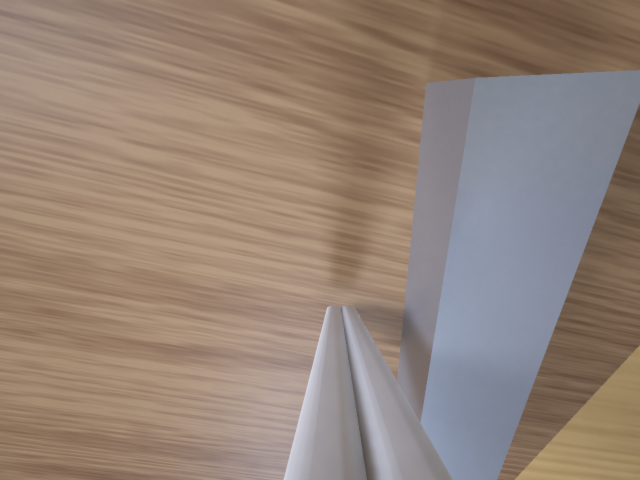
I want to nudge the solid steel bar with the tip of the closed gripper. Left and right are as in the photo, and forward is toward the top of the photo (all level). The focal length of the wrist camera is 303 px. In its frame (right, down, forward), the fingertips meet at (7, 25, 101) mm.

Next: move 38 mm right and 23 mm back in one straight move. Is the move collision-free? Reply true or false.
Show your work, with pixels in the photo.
Path of the gripper's tip: (340, 313) to (441, 363)
Height above the table: 6 mm to 6 mm
After 18 mm, a finger hits the solid steel bar at (428, 374).
Answer: false
